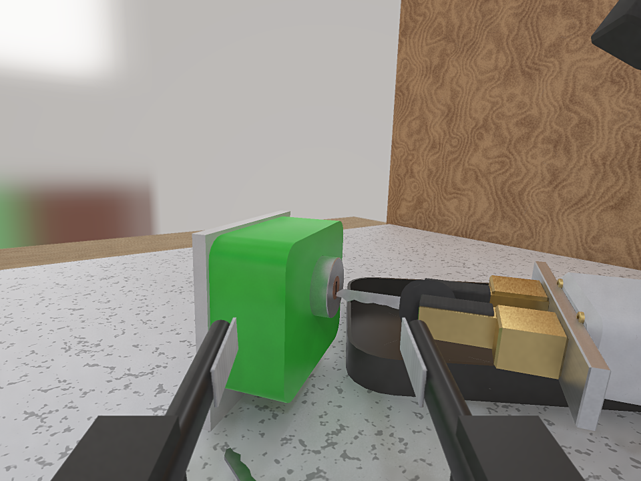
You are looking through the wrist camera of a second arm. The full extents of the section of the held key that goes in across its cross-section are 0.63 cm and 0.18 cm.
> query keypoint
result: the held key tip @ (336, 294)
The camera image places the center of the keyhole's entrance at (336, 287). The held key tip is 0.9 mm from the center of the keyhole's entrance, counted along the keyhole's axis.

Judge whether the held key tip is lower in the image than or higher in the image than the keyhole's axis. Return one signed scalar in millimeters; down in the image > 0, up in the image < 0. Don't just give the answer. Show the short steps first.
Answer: Tip at (336, 294), keyhole at (336, 287)
Gap along the axis ≈ 0.9 mm
Pushed straight in, it lands at (335, 294)
Its miss has a component of 6.6 px down in the image
Scale that way ≈ 1.95 px/mm
Offset = 6.6 / 1.95 = 3.4 mm
=> 3.4
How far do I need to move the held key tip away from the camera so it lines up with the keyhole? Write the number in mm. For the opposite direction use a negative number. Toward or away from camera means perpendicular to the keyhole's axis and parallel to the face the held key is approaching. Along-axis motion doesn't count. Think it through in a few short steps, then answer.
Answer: Tip at (336, 294), keyhole at (336, 287)
Gap along the axis ≈ 0.9 mm
Pushed straight in, it lands at (335, 294)
Its miss has a component of 0.1 px toward the camera
Scale that way ≈ 0.5 px/mm
Offset = 0.1 / 0.5 = 0.2 mm
=> 0.2
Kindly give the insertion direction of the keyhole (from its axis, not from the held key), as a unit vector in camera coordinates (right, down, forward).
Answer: [-0.95, -0.09, 0.31]
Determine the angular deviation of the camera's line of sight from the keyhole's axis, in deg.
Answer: 75
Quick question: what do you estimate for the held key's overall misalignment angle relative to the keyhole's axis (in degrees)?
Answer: 0
